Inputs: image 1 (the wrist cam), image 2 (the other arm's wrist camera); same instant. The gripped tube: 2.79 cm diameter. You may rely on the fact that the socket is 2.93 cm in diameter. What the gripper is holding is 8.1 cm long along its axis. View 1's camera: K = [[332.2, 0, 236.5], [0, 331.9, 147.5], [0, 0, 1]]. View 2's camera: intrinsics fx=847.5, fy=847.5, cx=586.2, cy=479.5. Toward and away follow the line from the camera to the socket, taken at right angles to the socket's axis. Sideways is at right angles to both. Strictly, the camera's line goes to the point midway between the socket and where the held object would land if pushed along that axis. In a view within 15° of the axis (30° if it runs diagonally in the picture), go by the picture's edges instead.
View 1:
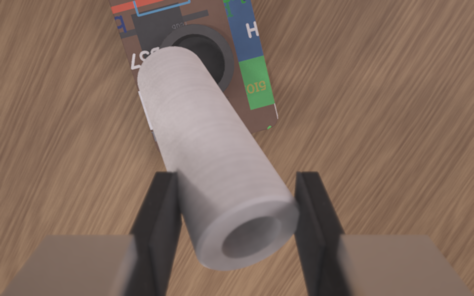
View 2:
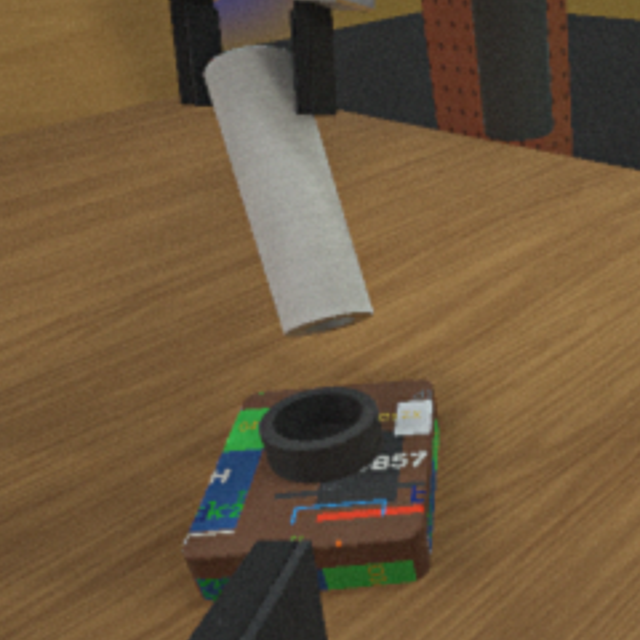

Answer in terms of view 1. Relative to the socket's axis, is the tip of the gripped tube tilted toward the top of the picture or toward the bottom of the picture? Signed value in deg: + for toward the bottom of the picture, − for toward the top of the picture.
-27.7
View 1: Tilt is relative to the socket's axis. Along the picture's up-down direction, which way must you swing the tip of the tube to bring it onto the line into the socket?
Downward
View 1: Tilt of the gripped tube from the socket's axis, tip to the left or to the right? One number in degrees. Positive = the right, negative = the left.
-18.7
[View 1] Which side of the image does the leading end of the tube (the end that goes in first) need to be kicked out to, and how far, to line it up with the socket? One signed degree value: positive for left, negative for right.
-18.7°
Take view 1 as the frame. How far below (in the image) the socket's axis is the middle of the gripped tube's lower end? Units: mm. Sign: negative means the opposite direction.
+6.8
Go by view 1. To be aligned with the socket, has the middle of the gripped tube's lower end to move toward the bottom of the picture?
no
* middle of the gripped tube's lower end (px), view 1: [172, 79]
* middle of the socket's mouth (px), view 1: [195, 64]
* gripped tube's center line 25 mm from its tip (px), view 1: [189, 112]
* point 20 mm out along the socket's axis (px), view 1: [193, 63]
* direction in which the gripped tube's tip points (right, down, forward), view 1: [-0.37, -0.62, 0.69]
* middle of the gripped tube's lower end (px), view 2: [329, 324]
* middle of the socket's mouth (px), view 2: [318, 416]
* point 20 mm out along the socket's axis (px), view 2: [304, 362]
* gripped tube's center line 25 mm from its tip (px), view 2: [305, 246]
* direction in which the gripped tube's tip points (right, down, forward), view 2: [0.27, 0.96, 0.09]
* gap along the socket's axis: 30.3 mm
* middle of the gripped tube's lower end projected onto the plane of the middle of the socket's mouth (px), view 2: [348, 406]
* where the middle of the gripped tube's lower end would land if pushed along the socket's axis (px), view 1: [179, 78]
